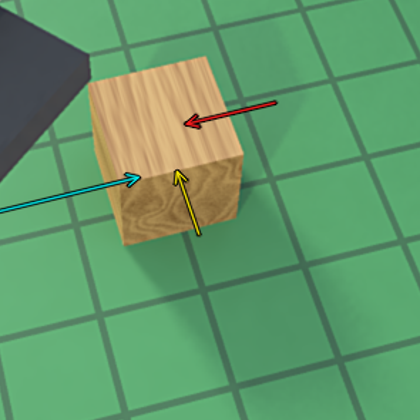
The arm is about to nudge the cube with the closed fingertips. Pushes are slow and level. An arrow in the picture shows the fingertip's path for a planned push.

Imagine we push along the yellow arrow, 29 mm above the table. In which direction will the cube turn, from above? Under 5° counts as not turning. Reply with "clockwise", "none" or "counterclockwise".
none
